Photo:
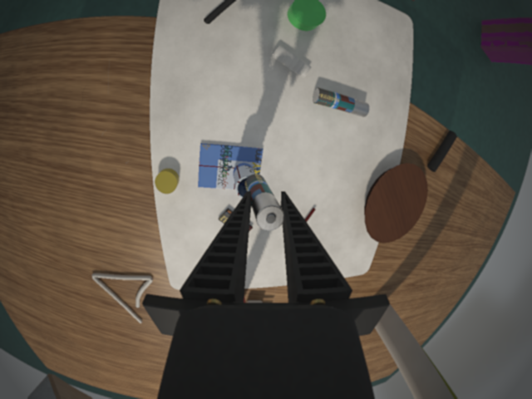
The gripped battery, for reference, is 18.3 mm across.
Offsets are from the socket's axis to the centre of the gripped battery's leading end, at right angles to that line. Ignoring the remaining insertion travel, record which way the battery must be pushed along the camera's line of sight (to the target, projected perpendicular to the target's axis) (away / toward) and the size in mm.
Away, 1.9 mm

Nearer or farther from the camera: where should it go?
farther

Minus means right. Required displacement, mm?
7.1 mm

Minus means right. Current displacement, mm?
-7.1 mm
